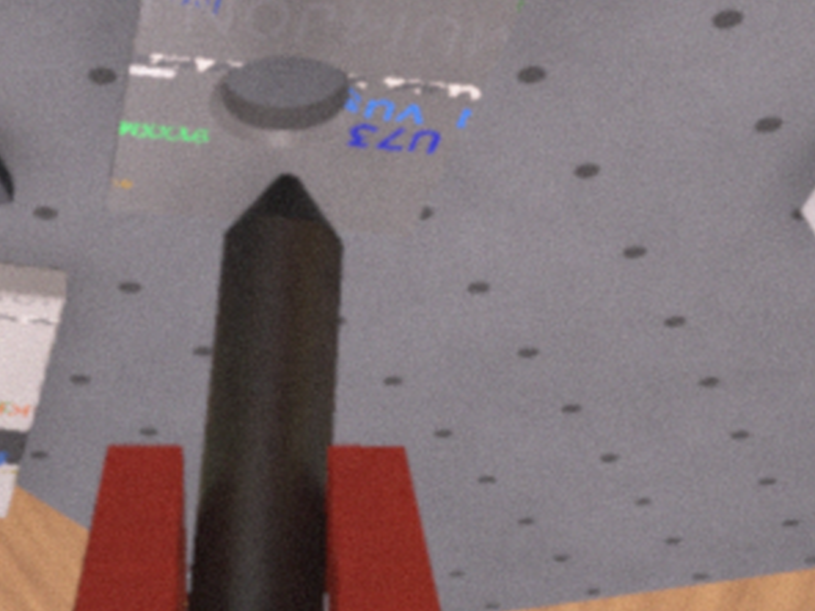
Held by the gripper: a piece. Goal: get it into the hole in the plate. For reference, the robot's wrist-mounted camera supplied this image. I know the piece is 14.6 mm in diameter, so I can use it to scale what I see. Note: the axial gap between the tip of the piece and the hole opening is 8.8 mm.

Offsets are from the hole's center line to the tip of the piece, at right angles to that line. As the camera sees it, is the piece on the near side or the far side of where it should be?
the far side

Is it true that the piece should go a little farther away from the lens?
No

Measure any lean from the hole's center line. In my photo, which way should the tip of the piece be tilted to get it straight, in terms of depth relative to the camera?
Away from the camera
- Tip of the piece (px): [287, 179]
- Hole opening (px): [285, 103]
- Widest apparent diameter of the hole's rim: 129 px
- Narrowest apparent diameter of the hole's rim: 76 px
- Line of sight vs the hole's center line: 54°
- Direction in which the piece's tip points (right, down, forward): [0.10, -0.85, 0.51]
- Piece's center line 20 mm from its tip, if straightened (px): [291, 323]
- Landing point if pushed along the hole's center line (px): [286, 121]
